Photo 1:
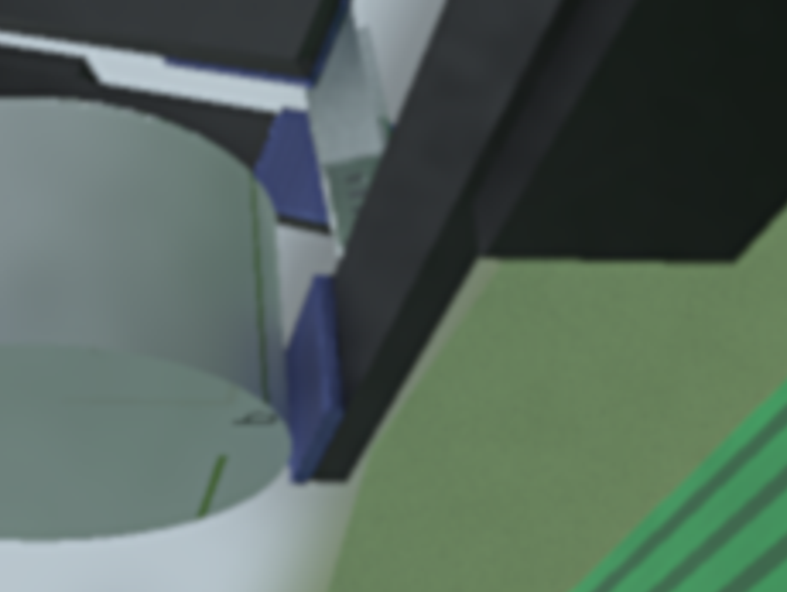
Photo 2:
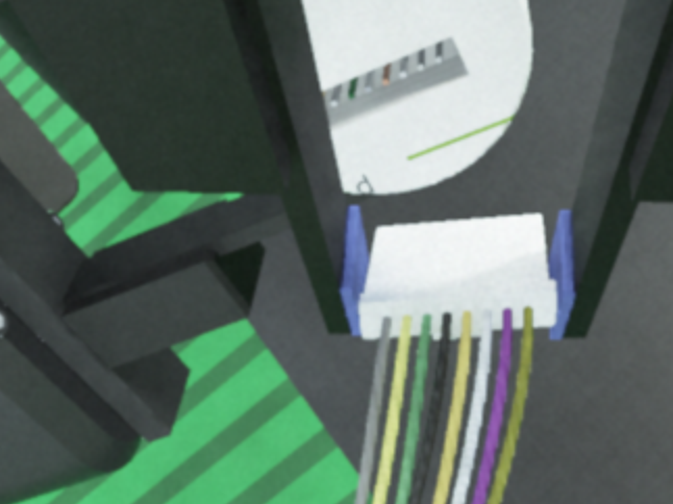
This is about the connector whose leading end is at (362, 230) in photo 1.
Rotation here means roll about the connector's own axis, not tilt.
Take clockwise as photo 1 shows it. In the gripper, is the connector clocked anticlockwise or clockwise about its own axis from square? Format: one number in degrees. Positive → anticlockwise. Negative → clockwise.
-7
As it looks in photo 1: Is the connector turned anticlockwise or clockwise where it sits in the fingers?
Clockwise
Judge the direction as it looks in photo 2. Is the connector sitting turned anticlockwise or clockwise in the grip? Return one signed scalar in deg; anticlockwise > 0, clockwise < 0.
7
